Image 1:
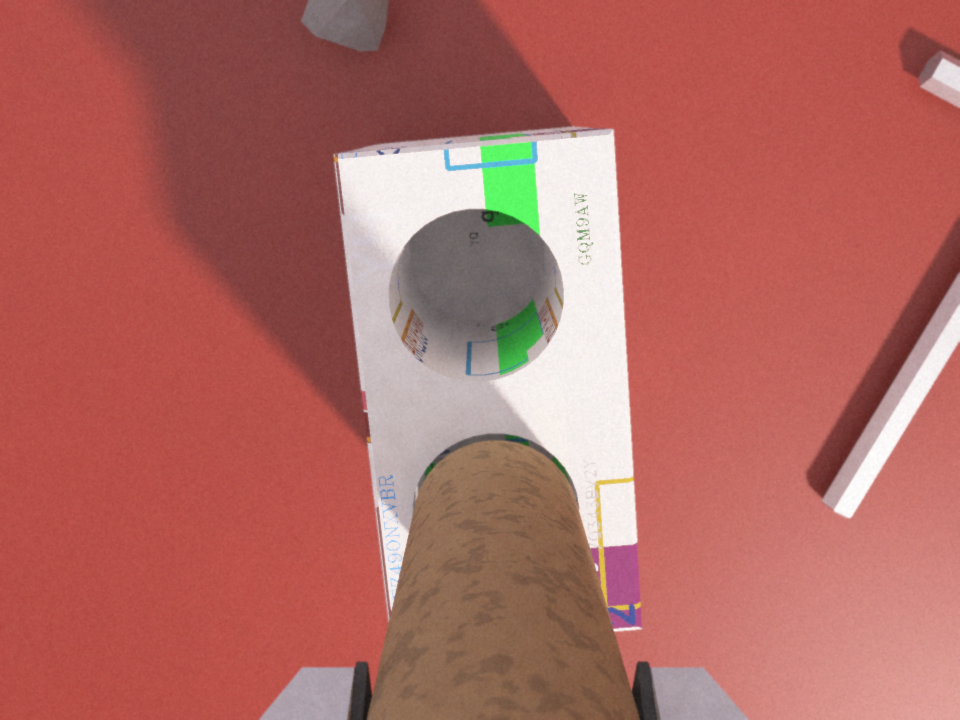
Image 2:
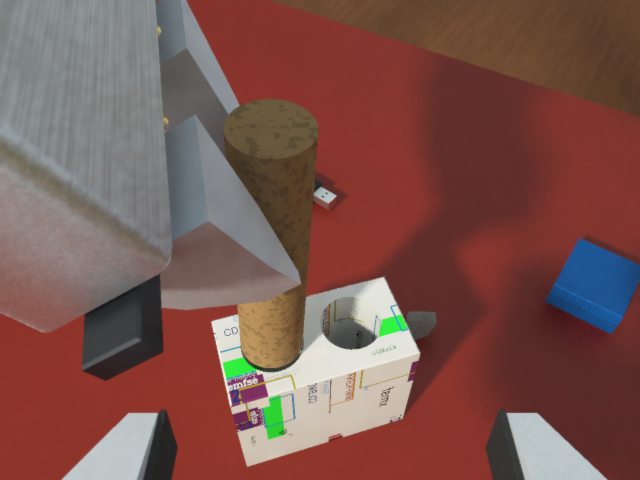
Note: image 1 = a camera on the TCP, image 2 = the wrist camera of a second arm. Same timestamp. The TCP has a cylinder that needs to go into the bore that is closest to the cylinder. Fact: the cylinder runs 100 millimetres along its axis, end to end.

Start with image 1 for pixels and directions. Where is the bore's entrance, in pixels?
(495, 513)

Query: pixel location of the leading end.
(496, 520)

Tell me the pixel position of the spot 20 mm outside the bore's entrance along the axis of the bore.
(498, 573)

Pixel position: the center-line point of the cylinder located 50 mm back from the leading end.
(501, 692)

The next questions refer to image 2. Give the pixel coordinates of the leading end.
(271, 340)

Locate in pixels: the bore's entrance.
(272, 343)

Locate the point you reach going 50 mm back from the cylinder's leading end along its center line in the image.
(271, 255)

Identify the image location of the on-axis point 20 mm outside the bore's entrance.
(268, 314)

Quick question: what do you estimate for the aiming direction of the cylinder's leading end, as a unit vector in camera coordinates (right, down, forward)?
[-0.06, 0.66, 0.75]

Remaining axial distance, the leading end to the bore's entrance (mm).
2.5 mm

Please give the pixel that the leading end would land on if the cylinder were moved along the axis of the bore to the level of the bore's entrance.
(272, 343)

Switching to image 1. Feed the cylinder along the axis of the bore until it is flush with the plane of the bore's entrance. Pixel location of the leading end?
(495, 514)

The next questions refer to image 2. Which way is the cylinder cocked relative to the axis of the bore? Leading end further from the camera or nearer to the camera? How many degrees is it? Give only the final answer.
Nearer, 1°

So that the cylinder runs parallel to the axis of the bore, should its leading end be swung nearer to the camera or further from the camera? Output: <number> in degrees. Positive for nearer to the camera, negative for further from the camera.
-1

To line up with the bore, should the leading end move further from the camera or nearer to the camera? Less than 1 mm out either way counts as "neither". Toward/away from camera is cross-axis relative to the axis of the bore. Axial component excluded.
neither

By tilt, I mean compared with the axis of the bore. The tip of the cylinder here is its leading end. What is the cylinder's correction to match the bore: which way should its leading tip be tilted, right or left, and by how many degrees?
Right, 4 degrees

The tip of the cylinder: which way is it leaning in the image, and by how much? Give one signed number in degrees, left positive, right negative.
4°

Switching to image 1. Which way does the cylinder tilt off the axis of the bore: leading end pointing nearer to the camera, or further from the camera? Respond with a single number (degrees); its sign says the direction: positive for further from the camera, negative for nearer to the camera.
4

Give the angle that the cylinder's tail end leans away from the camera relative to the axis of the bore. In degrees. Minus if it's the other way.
-4
